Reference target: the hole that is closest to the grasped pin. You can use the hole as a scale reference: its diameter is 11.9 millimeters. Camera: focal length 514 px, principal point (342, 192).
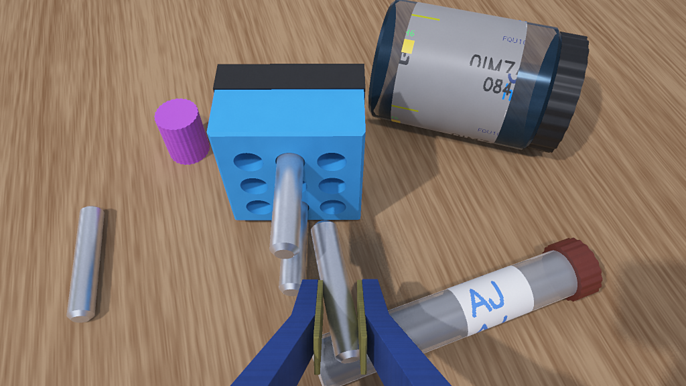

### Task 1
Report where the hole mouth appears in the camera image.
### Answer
(332, 186)
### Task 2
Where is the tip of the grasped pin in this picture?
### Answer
(322, 224)
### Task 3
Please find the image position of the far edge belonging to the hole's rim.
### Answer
(332, 193)
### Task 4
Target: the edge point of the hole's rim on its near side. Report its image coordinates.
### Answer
(332, 177)
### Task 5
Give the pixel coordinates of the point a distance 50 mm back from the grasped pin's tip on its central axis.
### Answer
(347, 344)
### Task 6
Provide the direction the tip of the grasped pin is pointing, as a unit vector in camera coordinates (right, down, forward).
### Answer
[-0.20, -0.82, 0.53]
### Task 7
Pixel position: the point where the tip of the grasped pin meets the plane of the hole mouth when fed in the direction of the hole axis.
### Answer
(323, 188)
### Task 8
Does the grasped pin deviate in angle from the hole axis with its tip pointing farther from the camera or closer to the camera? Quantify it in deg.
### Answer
Closer, 1.2°
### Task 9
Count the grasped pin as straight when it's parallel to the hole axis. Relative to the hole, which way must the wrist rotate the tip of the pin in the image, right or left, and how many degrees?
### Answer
Right, 11.0 degrees
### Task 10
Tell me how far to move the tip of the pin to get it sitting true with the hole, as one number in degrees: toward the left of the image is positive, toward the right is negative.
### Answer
-11.0°
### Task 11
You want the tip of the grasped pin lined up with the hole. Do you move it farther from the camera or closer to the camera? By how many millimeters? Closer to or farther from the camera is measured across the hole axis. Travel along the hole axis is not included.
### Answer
Closer, 2.0 mm
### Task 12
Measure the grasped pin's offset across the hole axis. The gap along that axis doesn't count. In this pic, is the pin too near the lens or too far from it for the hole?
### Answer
Too far
